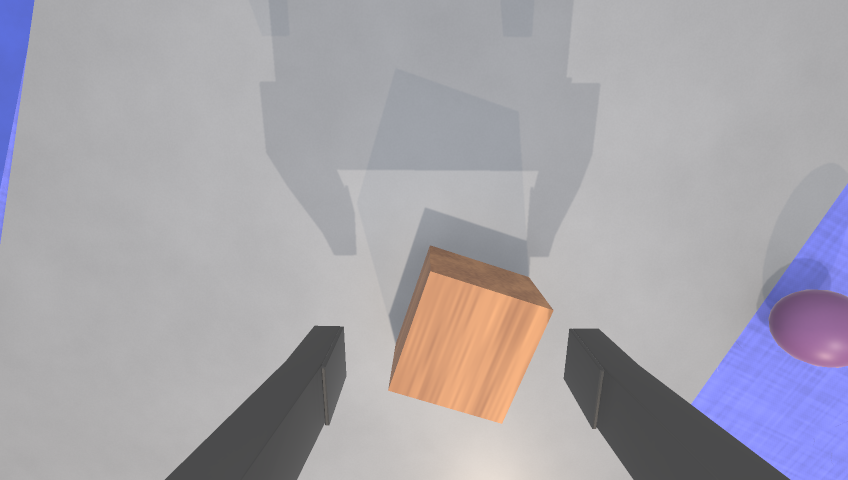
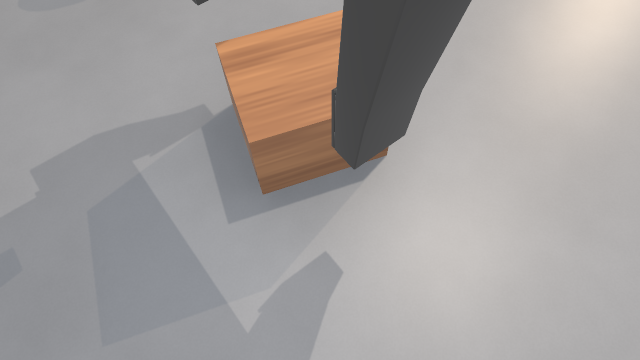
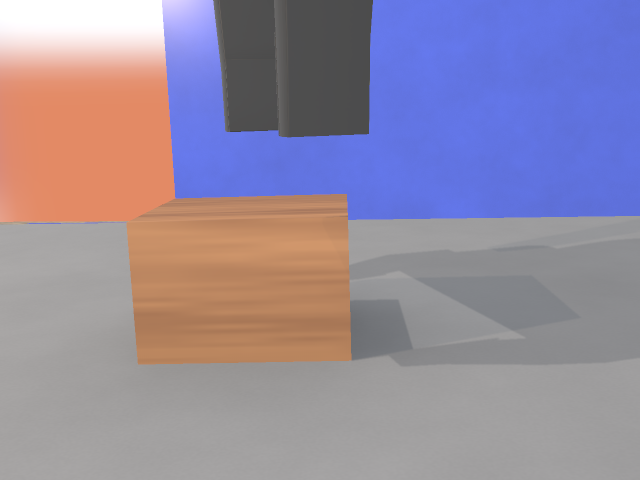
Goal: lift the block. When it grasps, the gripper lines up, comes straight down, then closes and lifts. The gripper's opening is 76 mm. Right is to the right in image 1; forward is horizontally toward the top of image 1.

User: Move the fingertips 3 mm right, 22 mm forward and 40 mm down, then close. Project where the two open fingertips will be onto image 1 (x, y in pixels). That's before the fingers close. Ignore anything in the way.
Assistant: (369, 256) and (546, 258)

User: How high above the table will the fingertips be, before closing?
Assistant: 18 mm

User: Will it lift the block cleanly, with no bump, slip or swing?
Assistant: No

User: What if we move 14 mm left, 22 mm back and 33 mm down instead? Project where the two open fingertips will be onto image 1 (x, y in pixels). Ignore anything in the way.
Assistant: (332, 355) and (503, 357)

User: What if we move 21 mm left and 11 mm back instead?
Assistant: (286, 378) and (501, 380)

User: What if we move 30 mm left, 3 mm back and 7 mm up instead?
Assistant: (250, 370) and (479, 373)
